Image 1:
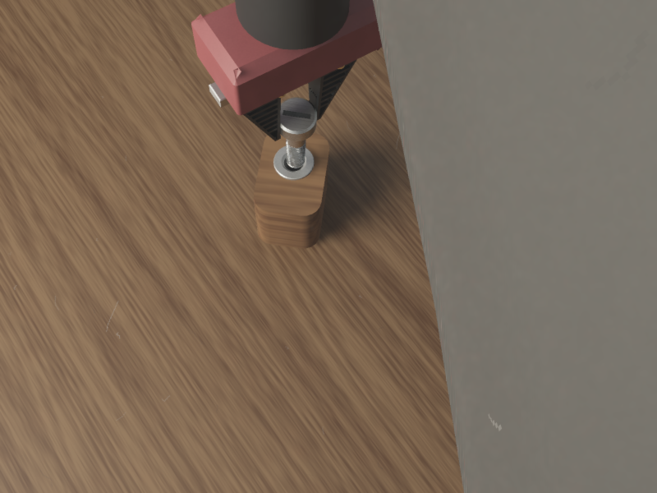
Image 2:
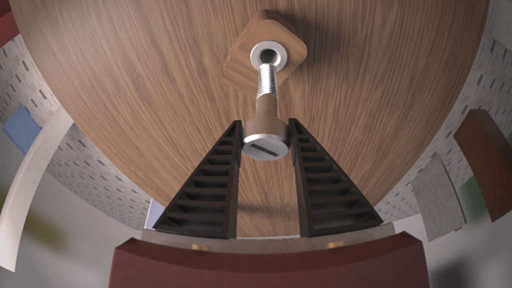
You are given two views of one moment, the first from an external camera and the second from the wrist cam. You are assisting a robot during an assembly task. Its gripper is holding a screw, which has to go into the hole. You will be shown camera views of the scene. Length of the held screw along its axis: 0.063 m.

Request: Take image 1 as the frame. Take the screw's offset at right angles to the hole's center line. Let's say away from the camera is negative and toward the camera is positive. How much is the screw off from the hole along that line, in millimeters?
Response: +5 mm
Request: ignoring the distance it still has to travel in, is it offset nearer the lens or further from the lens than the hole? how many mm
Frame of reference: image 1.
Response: nearer the lens, 5 mm
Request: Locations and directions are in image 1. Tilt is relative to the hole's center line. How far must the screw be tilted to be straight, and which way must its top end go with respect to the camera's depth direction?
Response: 8 degrees, top end away from the camera
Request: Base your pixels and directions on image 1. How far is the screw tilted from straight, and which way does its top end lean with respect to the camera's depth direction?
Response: 8 degrees, top end toward the camera
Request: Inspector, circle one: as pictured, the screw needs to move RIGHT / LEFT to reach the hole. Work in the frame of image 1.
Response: Left
